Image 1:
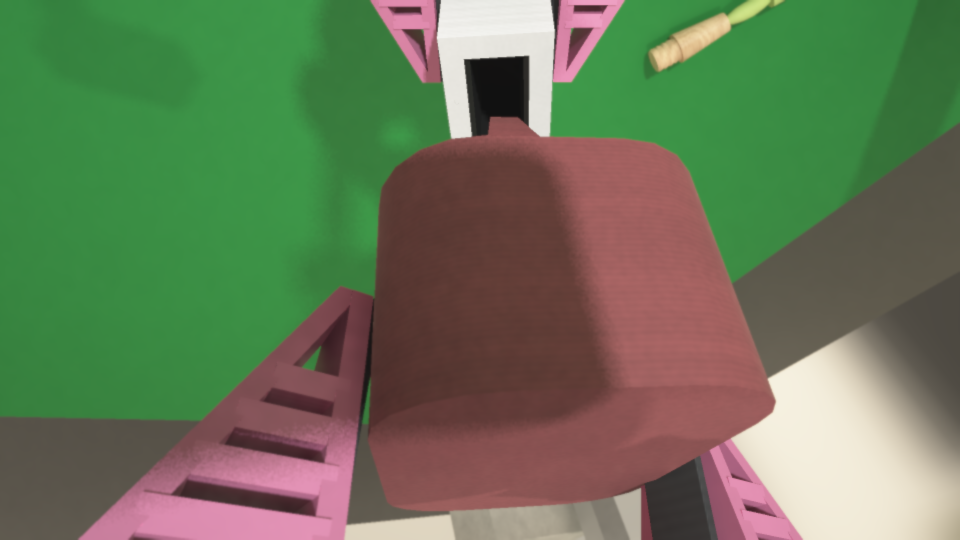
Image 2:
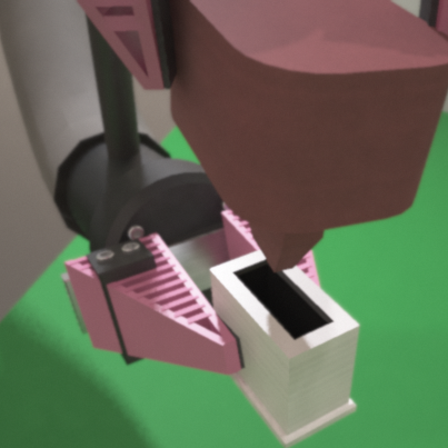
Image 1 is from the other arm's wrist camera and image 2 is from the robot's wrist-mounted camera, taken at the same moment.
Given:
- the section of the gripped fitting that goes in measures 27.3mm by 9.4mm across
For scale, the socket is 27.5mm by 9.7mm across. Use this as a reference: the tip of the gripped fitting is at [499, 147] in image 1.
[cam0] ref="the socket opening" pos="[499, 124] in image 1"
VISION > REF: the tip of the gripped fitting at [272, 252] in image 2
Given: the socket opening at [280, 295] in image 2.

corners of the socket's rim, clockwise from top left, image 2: [236, 272], [267, 260], [328, 320], [295, 336]
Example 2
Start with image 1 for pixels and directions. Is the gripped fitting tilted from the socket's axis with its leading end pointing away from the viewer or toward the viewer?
toward
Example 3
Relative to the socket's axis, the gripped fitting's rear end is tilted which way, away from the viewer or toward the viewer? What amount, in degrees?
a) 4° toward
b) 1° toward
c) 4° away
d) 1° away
c
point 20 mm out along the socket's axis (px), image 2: [281, 230]
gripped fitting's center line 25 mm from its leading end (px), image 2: [283, 161]
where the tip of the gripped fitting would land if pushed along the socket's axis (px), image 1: [498, 108]
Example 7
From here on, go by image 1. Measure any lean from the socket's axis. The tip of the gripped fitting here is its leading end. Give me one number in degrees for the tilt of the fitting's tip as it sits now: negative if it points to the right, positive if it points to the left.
+4°
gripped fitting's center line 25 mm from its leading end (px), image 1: [513, 261]
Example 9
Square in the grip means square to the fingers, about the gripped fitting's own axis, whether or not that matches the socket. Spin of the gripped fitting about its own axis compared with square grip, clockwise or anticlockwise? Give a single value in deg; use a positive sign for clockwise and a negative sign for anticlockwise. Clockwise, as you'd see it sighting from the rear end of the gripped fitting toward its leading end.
-25
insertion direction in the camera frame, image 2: [0.00, 0.74, 0.67]
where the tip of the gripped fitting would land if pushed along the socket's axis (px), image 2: [272, 287]
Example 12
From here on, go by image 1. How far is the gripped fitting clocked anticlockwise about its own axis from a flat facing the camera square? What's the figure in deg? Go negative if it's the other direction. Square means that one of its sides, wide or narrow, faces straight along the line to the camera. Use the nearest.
-12
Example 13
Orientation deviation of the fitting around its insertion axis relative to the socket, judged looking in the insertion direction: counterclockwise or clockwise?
clockwise
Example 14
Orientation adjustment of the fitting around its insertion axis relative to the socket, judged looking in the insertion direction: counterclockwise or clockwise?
counterclockwise
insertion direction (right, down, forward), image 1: [0.01, -0.81, 0.59]
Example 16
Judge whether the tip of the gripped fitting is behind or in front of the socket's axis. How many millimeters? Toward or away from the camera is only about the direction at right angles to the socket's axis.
3.8 mm in front
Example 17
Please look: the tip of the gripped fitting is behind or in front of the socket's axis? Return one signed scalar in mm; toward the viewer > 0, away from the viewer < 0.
+3.8
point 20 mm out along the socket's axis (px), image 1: [500, 197]
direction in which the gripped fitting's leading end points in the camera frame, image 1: [-0.07, -0.84, 0.54]
